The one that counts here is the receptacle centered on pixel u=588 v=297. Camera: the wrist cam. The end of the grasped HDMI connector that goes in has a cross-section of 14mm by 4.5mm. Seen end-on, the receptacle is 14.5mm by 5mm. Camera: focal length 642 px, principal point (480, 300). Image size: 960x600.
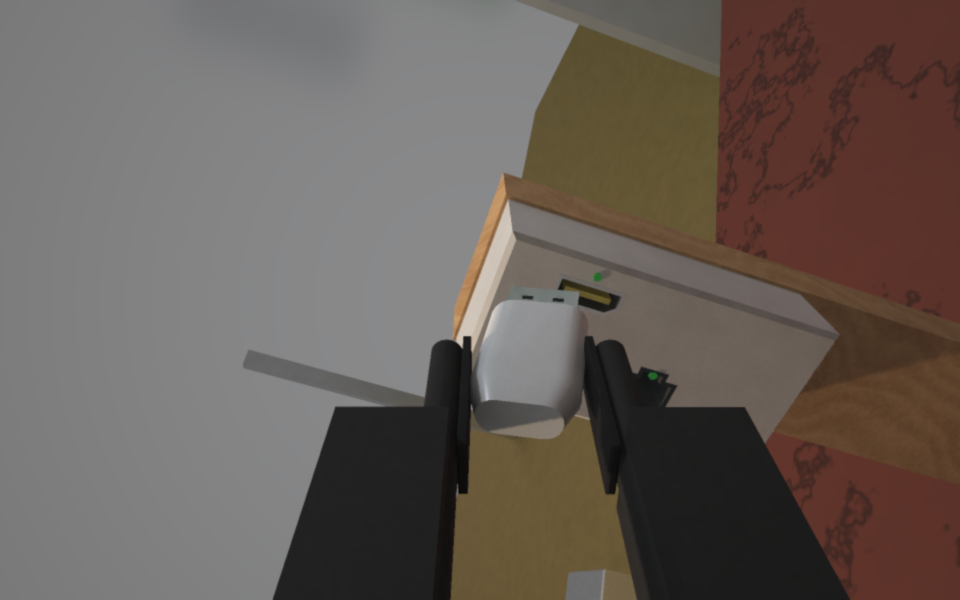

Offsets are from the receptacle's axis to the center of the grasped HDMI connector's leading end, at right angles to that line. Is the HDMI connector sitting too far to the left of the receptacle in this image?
Yes

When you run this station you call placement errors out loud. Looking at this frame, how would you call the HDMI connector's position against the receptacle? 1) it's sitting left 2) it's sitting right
1

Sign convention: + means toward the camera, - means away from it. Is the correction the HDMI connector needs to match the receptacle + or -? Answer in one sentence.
The correction is -.

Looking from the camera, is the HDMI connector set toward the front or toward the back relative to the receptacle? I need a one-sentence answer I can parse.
It is set toward the front.

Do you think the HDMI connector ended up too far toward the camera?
Yes

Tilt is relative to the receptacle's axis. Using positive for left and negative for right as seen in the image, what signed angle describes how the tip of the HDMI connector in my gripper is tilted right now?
-12°

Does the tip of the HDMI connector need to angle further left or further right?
Further left

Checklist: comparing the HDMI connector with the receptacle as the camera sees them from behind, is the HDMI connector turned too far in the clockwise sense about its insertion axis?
No

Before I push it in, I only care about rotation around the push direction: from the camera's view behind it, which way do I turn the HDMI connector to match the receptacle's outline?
Clockwise

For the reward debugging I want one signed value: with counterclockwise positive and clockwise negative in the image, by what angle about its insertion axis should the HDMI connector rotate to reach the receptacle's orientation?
-19°
